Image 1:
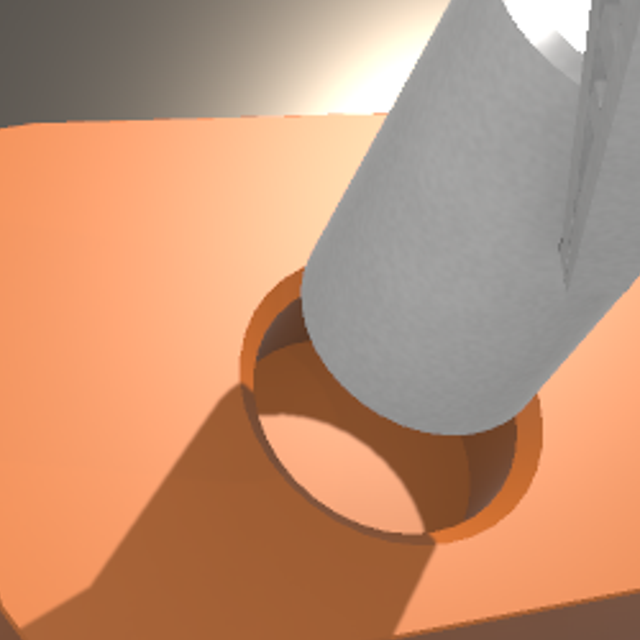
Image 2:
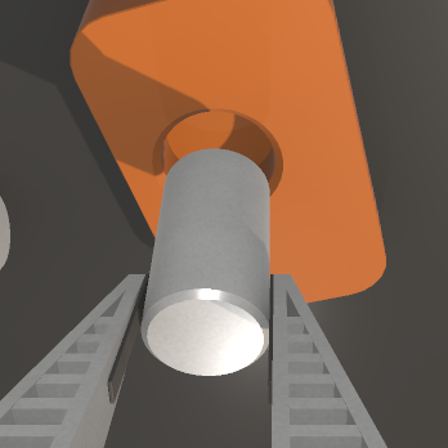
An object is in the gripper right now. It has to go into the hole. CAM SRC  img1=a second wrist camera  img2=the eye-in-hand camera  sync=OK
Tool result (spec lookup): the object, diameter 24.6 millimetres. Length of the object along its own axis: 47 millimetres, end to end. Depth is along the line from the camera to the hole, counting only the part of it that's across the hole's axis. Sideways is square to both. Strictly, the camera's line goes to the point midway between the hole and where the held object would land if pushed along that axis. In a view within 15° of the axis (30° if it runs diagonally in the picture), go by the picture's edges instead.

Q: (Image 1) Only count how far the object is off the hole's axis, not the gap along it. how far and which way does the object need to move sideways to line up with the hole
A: 1.8 mm right
